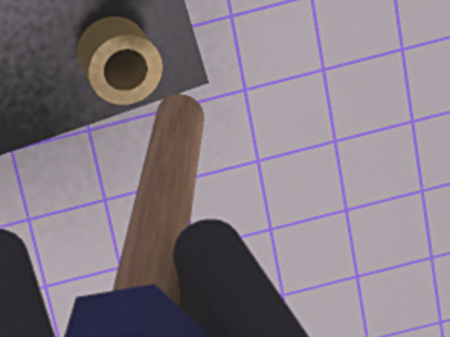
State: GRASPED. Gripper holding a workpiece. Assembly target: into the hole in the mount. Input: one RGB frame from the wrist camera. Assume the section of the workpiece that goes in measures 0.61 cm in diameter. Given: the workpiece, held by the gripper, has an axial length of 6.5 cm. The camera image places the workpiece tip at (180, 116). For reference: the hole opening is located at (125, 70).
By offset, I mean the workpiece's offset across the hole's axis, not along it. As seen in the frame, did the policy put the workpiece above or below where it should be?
Above
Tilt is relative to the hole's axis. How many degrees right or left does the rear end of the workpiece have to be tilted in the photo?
20° right.
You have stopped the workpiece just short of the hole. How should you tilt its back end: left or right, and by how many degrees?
Right, 20°
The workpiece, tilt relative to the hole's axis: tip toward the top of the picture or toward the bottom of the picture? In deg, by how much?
down, 1 deg
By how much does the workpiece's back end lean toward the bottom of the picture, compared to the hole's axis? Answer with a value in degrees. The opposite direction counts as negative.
-1
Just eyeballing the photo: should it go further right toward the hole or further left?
It should go further left.
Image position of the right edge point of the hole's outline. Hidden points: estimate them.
(147, 69)
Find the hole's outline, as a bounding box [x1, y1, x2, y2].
[103, 48, 147, 91]
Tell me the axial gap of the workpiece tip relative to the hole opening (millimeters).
20 mm
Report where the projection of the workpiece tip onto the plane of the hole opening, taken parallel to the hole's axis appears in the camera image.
(142, 64)
